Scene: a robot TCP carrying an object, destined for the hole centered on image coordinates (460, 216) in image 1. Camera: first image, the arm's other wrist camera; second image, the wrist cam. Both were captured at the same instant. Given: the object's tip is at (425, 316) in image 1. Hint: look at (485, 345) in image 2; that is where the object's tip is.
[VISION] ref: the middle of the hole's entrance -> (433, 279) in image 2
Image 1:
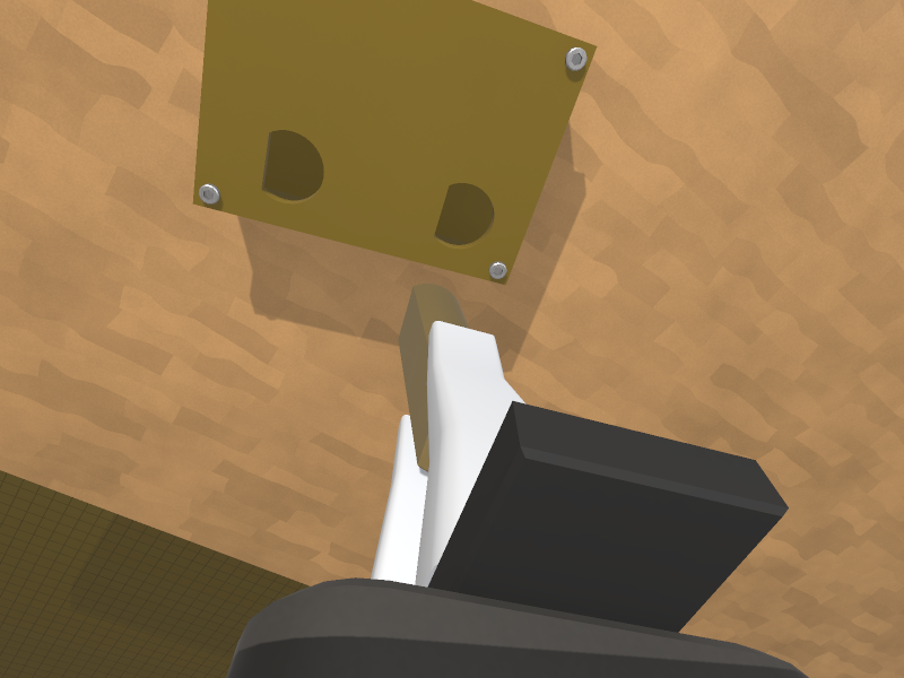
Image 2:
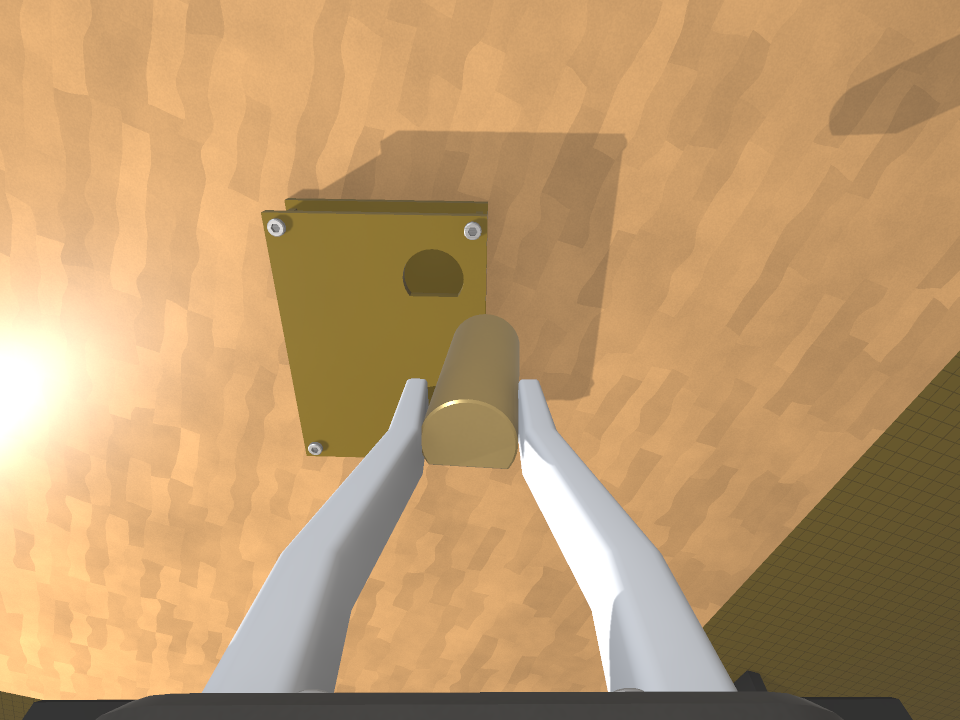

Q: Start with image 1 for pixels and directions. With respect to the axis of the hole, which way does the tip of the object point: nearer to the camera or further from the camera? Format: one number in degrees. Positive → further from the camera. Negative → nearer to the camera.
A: 1
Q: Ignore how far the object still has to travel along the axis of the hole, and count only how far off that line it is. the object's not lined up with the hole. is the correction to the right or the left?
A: to the right
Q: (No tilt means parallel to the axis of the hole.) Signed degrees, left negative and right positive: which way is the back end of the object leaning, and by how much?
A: +6°
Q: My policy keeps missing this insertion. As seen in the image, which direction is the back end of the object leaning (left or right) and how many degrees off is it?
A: Right, 6 degrees
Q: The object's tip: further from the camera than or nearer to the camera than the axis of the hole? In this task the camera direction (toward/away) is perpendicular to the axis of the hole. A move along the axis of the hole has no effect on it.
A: Further
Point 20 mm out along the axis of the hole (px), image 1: (465, 234)
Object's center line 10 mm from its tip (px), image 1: (429, 330)
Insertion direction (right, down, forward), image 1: [-0.07, -0.50, 0.86]
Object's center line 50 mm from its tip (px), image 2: (472, 419)
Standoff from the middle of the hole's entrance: 42.8 mm
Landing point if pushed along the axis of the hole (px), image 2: (487, 299)
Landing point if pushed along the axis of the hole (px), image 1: (422, 265)
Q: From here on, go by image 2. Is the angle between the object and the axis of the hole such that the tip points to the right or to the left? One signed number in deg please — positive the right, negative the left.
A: 4
